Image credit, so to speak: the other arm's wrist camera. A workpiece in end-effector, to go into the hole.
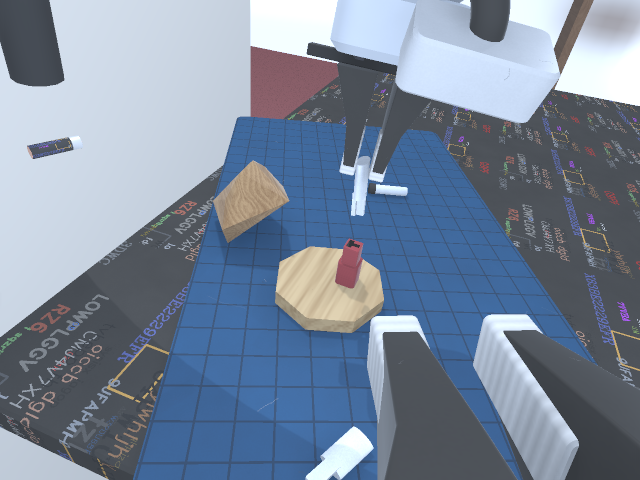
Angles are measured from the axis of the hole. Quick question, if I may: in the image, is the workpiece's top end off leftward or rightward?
It is off 5° leftward.
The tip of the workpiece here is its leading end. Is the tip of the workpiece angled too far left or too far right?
Too far right
